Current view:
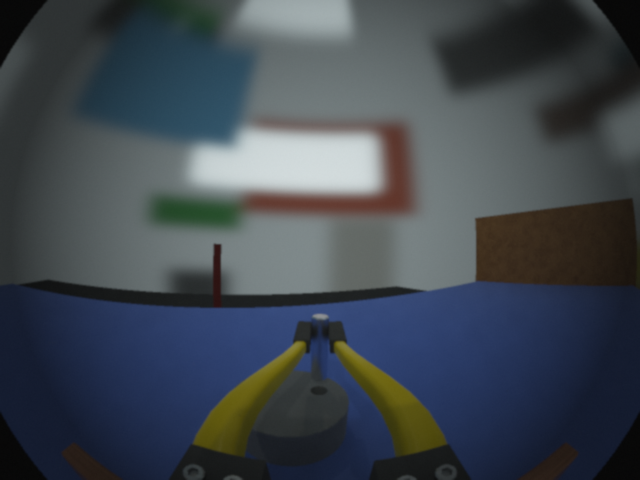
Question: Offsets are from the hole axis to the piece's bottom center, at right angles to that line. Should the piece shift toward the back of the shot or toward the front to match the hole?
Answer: Toward the front
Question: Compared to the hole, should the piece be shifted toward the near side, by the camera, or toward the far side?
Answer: Toward the near side, 3.8 mm.
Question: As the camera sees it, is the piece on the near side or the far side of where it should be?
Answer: the far side
